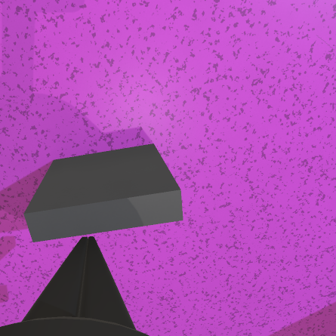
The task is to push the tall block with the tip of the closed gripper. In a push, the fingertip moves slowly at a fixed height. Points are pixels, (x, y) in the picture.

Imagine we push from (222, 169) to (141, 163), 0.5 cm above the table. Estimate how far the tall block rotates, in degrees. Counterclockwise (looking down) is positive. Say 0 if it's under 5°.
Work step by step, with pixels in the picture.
In the picture, it goes mostly left.
The center of mass is at (104, 183). Projected to the push's height, it's at (105, 164).
The push's line passes through the center of mass.
Pushing left, through the center of mass, slides it with almost no turn.
Answer: 0
